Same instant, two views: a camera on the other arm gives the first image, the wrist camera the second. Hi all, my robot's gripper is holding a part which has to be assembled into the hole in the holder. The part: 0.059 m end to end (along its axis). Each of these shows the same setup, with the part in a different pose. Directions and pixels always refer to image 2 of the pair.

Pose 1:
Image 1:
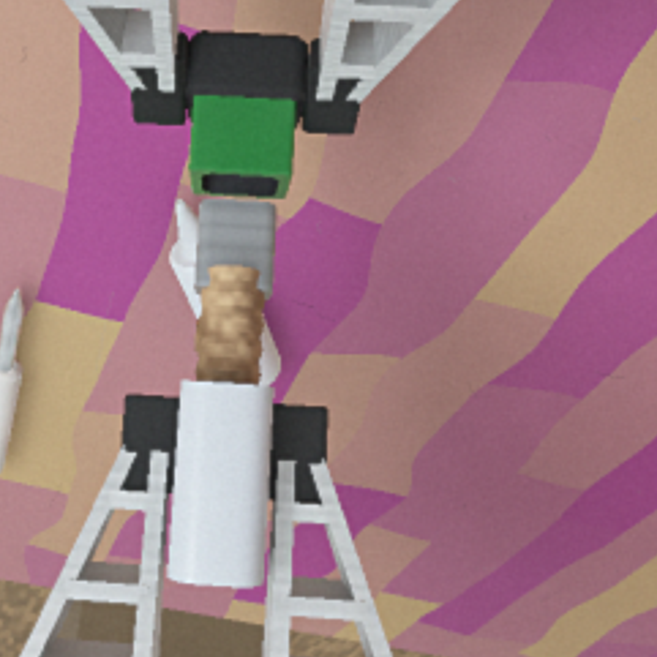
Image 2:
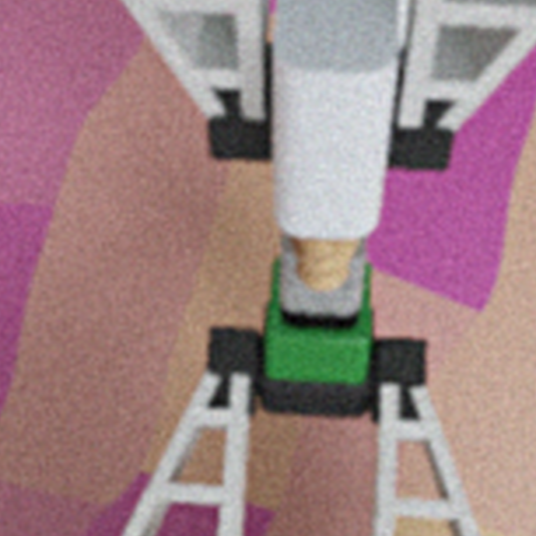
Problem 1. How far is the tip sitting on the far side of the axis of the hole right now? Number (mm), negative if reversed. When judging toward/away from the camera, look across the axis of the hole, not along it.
0.0
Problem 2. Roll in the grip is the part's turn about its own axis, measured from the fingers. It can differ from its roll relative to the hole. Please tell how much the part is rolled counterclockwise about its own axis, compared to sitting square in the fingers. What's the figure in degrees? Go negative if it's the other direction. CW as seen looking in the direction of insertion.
0
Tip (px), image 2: (321, 282)
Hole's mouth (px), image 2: (320, 297)
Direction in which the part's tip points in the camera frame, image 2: [-0.01, 0.55, 0.83]

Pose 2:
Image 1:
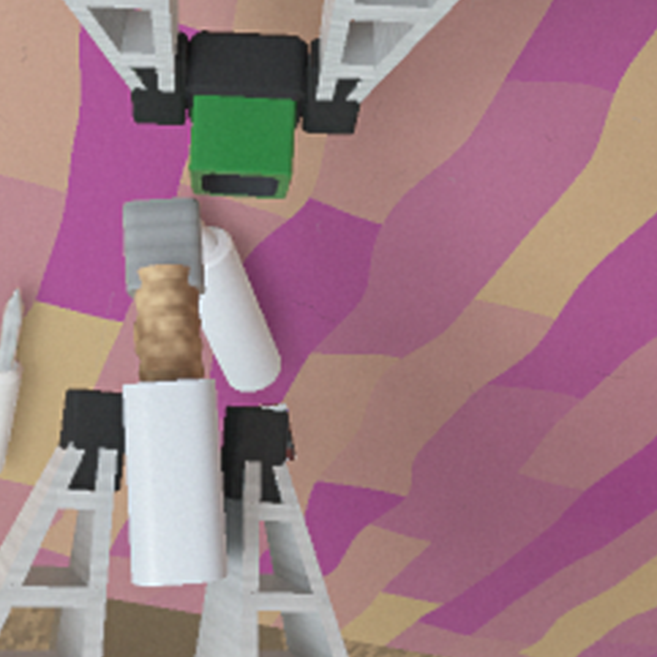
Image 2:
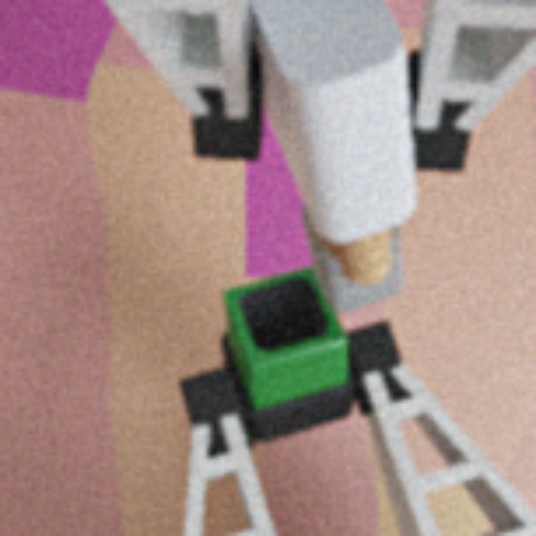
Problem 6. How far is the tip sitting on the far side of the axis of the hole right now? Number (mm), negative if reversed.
4.1
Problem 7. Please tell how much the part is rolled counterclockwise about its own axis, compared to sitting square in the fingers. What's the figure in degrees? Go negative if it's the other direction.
21
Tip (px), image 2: (358, 275)
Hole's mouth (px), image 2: (283, 313)
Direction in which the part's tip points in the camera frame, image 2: [0.15, 0.52, 0.84]

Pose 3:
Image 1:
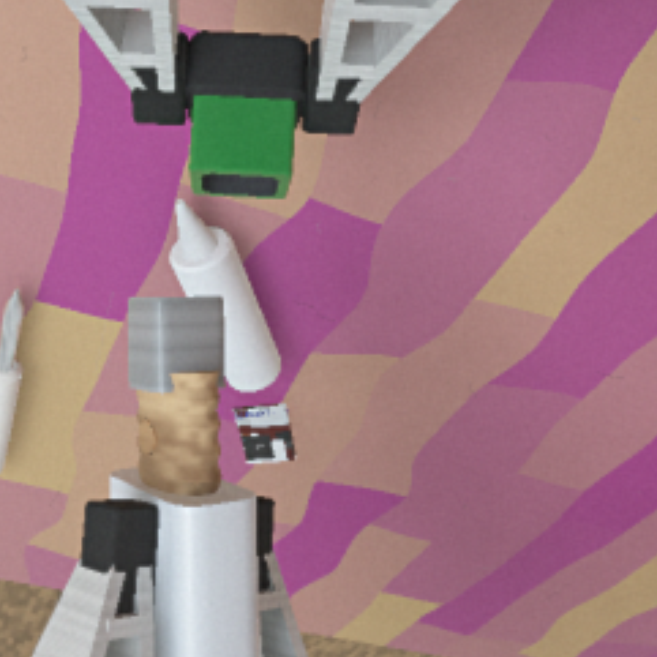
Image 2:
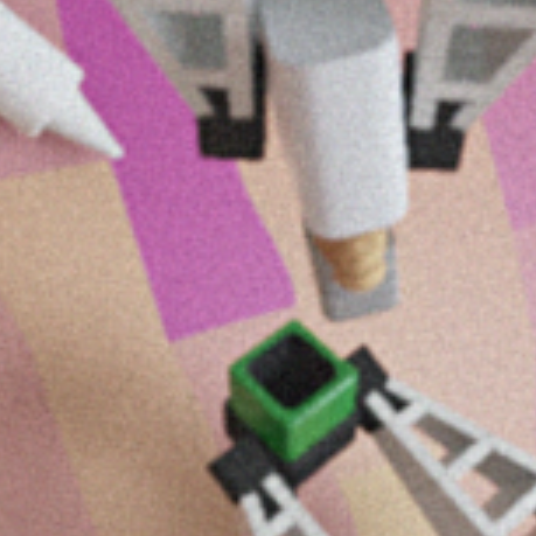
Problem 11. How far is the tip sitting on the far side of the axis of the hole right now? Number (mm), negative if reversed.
3.6
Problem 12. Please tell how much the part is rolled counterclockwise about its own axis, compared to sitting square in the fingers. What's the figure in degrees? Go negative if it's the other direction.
15
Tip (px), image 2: (355, 288)
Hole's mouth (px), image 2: (292, 370)
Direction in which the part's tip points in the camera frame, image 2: [0.14, 0.58, 0.80]
